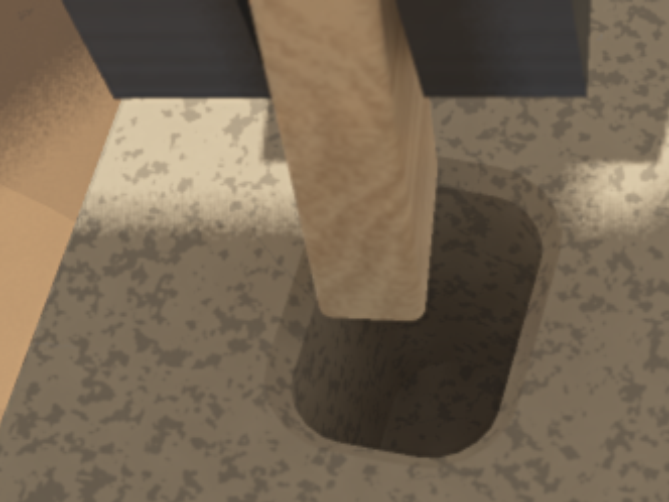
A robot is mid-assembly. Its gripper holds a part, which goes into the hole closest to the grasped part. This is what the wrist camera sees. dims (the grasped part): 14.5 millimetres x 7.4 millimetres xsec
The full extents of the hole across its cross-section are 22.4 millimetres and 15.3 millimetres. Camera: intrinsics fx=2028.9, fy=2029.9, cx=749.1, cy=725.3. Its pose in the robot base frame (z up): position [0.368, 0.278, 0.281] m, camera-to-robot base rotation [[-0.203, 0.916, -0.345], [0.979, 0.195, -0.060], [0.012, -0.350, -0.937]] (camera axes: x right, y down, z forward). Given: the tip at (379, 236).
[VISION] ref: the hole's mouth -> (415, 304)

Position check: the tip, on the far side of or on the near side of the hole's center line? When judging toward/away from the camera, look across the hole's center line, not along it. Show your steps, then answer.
Tip at (379, 236), hole at (415, 304)
Gap along the axis ≈ 2.7 mm
Pushed straight in, it lands at (385, 257)
Its miss has a component of 53.0 px to the far side
Scale that way ≈ 11.8 px/mm
Offset = 53.0 / 11.8 = 4.5 mm
Answer: Far side
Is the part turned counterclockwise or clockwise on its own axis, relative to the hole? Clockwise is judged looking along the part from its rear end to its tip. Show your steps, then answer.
Across its tip, its midline runs from (328, 234) to (431, 238)
Matched to the hole, that would run from (329, 226) to (430, 246)
So it's rolled about 11° counterclockwise
Answer: Counterclockwise
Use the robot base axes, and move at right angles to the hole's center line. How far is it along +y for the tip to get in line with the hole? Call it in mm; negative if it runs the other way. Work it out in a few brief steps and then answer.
Move right ≈ 1.2 mm, along [-0.47, 0.88, 0.00]
Move to the far side ≈ -4.5 mm, along [-0.88, -0.47, 0.00]
y: 1.2 × 0.88 + -4.5 × -0.47 = 3.2 mm
Answer: 3.2
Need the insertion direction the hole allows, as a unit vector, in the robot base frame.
[0.00, 0.00, -1.00]
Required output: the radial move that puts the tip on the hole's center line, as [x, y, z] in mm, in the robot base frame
[3.4, 3.2, 0.0]
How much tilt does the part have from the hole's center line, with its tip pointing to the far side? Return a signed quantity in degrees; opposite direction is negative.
-2
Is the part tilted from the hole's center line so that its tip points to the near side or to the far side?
Near side
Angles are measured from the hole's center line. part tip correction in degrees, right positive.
4
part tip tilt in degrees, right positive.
-4
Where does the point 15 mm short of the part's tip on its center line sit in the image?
(355, 93)
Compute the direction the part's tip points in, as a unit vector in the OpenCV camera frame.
[-0.06, 0.40, 0.91]
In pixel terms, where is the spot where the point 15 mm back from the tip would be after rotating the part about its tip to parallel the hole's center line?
(343, 103)
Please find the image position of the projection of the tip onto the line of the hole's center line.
(410, 284)
